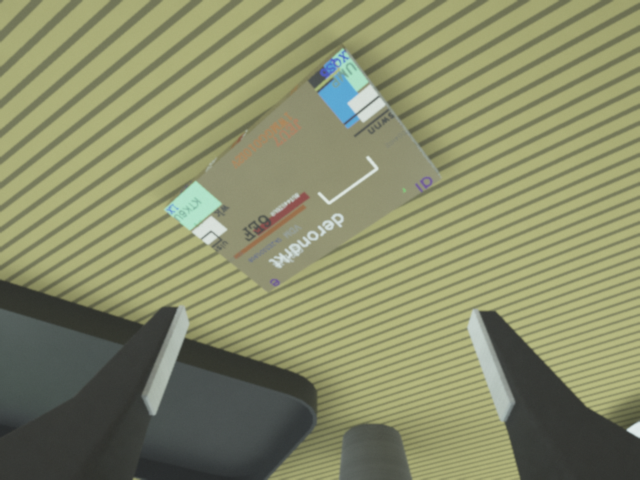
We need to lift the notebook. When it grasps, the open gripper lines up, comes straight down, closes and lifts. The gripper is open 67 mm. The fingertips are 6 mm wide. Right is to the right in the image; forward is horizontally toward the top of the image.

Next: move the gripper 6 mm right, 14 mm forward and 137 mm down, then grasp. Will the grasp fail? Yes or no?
Yes

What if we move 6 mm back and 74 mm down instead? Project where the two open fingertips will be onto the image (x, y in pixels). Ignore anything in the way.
(243, 187) and (414, 188)

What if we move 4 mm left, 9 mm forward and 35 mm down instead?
(203, 204) and (431, 206)
